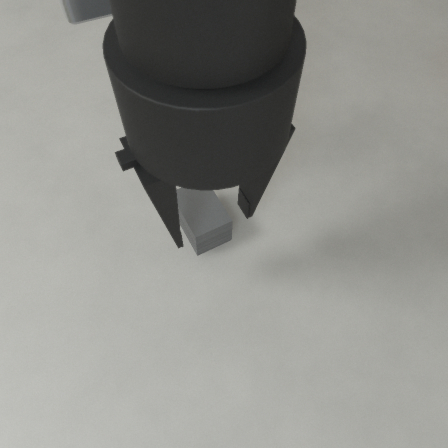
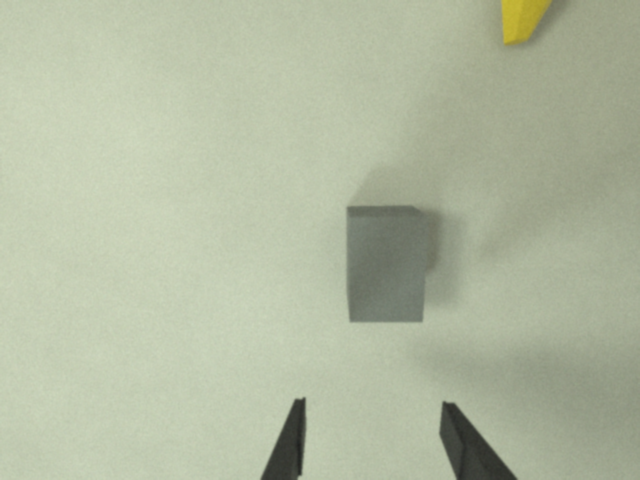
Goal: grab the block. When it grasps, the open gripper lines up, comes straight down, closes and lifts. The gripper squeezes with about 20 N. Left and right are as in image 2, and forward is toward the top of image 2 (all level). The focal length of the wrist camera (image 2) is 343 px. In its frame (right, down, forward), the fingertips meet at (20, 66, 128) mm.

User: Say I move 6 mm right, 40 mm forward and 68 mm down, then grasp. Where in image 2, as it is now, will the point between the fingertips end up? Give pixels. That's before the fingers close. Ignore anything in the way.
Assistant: (371, 260)

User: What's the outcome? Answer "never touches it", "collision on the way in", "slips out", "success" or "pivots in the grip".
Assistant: success
